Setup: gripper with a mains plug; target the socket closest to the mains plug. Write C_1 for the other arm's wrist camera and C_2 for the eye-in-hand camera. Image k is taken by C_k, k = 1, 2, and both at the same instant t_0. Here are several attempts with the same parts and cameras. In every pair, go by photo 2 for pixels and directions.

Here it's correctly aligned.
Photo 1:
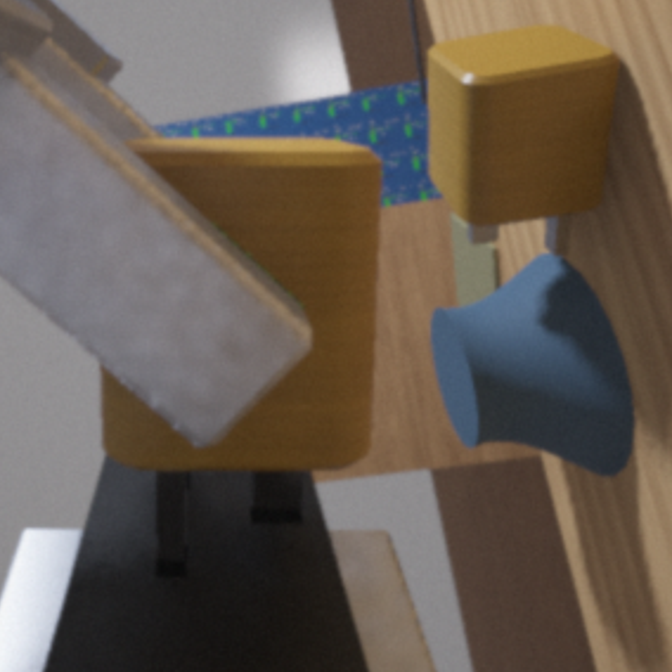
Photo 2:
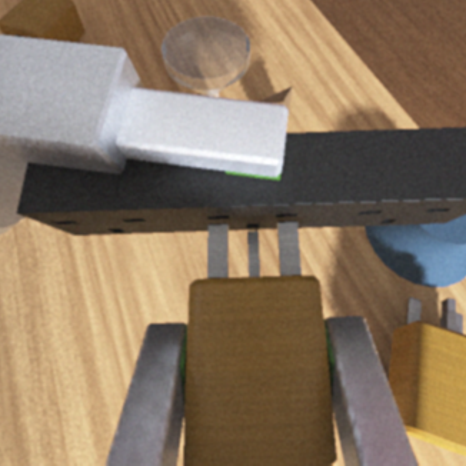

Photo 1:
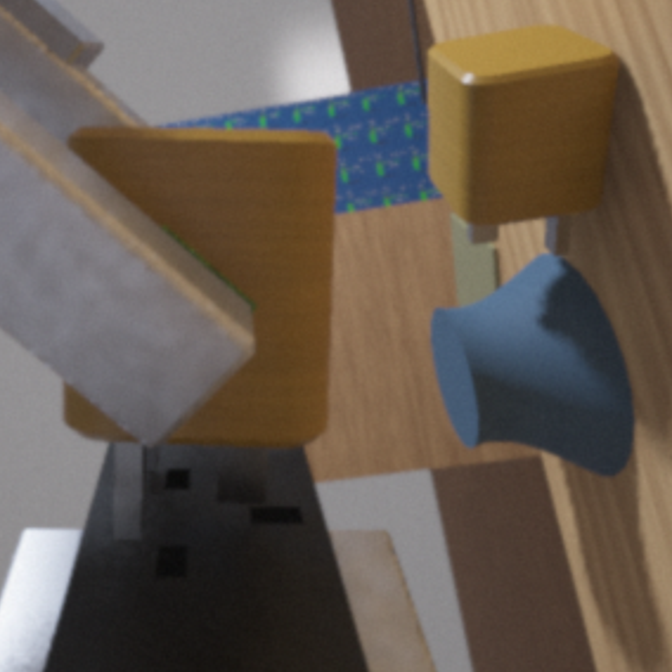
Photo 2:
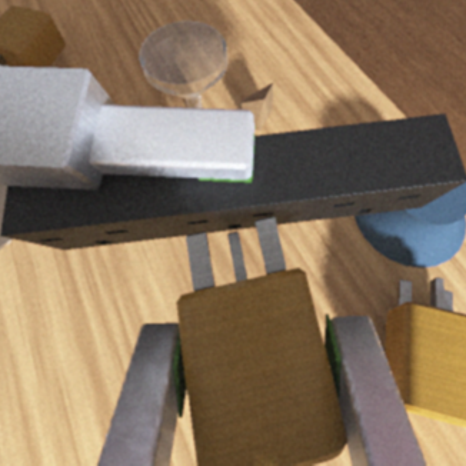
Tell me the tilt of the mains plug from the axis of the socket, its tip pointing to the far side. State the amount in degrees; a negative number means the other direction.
-1

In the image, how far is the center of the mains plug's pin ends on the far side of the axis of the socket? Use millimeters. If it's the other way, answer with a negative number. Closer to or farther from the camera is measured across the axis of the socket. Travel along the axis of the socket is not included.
-6.0

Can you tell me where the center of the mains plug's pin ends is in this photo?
(232,230)

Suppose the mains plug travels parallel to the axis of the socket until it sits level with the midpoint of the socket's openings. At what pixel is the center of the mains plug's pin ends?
(231,220)

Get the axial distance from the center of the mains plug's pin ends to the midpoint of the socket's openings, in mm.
3.4 mm

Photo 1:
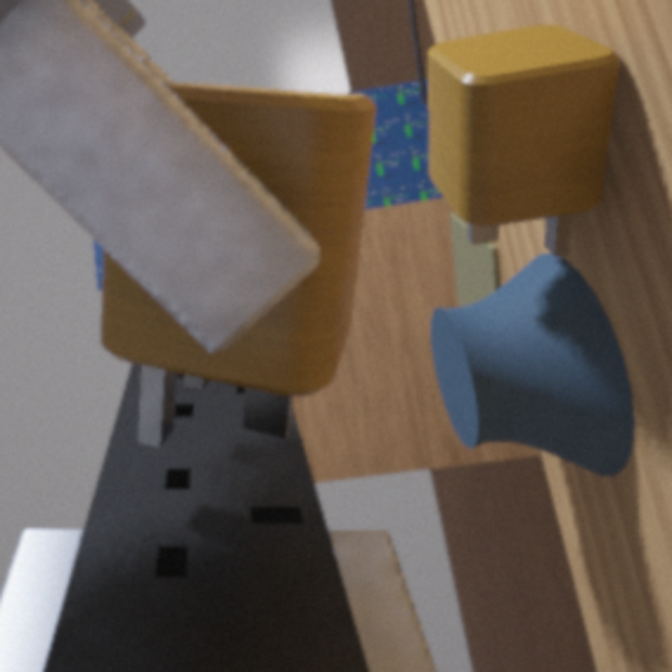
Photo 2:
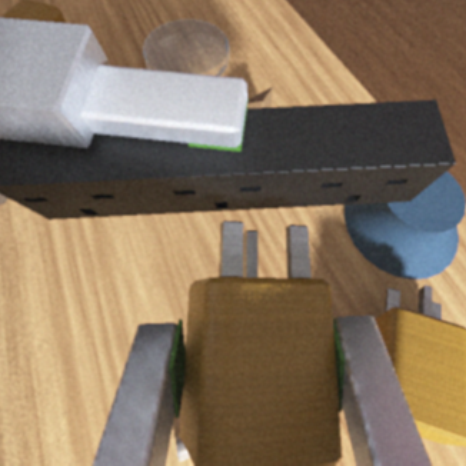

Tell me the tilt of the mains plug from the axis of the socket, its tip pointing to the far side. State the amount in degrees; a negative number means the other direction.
-4

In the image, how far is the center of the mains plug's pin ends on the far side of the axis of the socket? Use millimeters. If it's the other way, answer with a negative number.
-0.9

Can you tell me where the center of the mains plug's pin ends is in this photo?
(255,228)

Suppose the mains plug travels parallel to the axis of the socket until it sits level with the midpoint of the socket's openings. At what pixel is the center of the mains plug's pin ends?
(254,197)

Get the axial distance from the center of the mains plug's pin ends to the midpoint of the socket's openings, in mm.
10.9 mm

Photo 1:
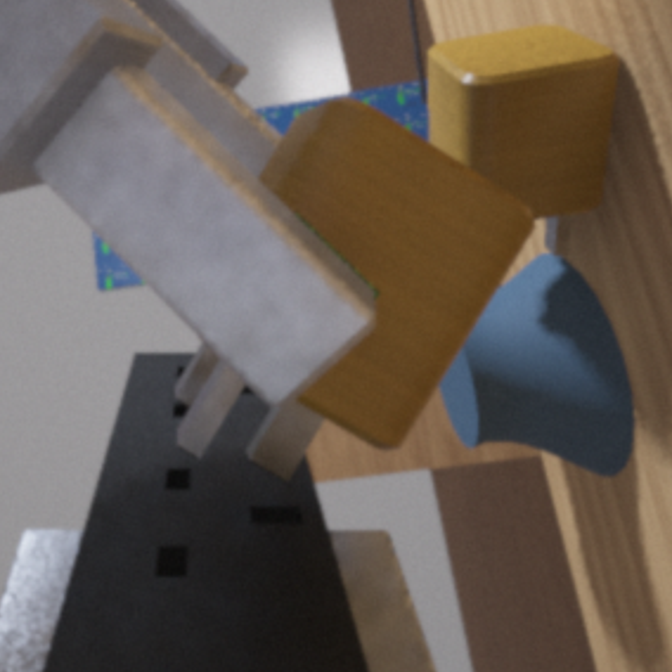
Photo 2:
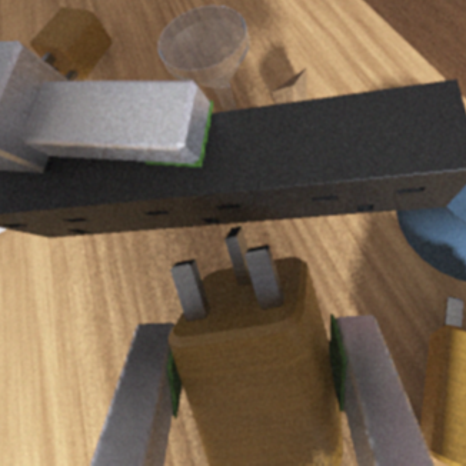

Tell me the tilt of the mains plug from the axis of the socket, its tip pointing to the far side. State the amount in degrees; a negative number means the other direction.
-28

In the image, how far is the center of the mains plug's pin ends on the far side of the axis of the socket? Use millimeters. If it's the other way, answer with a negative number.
-2.6

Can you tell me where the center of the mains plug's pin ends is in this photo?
(227,241)

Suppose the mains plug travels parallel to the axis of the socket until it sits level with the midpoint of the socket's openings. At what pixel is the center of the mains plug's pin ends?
(227,214)

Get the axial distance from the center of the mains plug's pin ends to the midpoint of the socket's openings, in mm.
8.1 mm

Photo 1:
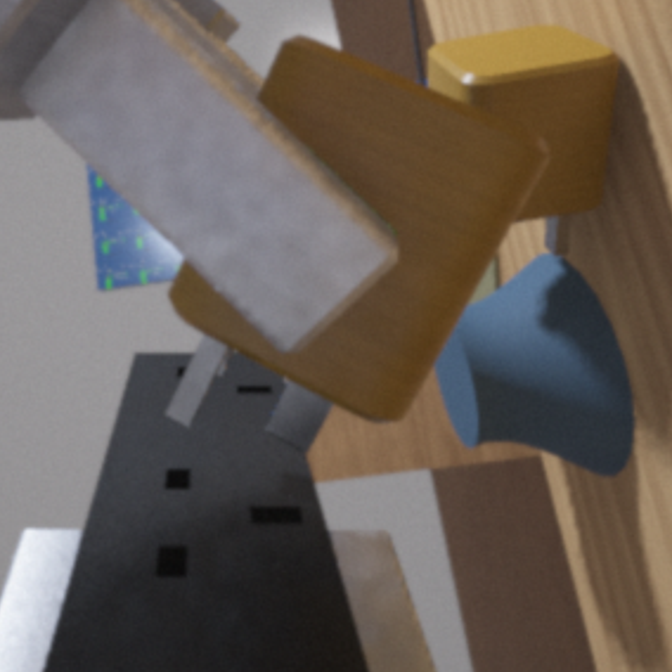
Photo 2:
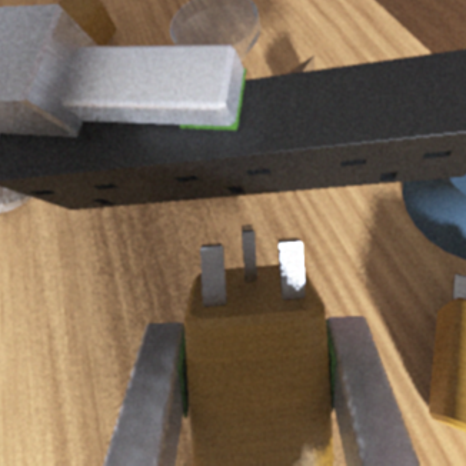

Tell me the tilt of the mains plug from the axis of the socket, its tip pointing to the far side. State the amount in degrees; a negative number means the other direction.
-24

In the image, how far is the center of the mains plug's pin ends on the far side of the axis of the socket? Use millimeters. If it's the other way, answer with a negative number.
1.6

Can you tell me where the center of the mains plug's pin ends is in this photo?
(249,233)

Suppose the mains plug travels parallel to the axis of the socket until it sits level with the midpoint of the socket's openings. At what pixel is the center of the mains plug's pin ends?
(247,185)

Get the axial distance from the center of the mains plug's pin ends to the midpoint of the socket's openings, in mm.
15.2 mm
